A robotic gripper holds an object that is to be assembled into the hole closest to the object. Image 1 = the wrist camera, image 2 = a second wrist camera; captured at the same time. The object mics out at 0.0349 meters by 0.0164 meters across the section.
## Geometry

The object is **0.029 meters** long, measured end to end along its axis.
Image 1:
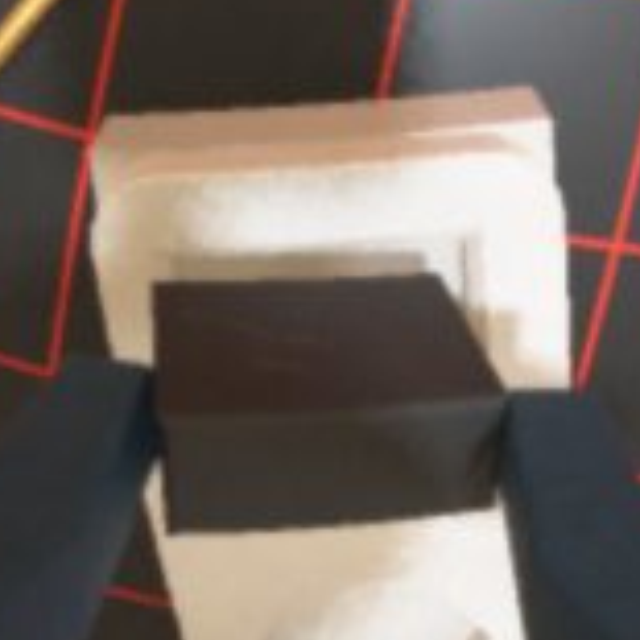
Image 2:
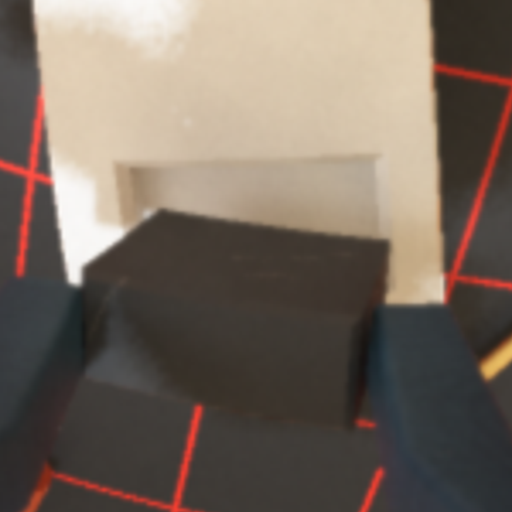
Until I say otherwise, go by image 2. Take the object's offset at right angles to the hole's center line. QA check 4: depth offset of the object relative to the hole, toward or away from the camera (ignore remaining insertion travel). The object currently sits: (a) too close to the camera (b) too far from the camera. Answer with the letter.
b
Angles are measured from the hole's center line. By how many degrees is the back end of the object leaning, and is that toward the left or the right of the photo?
9°, toward the left.
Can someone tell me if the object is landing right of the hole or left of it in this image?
It's landing right of it.
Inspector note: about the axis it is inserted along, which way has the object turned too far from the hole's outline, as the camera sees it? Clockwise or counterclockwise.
clockwise
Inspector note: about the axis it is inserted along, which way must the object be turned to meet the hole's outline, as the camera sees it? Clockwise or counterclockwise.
counterclockwise
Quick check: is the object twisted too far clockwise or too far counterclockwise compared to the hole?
clockwise
